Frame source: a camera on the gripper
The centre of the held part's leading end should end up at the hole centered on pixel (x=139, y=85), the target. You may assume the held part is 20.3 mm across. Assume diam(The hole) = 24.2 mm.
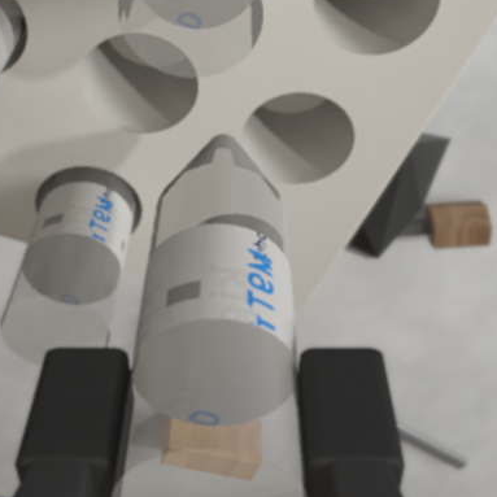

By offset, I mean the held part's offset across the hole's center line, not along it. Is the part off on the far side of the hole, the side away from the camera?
No

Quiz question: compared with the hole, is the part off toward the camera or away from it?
Toward it

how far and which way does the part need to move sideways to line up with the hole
17 mm left

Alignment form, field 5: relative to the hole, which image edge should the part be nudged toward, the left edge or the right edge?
Left edge

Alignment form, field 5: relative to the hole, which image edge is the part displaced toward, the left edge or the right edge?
Right edge
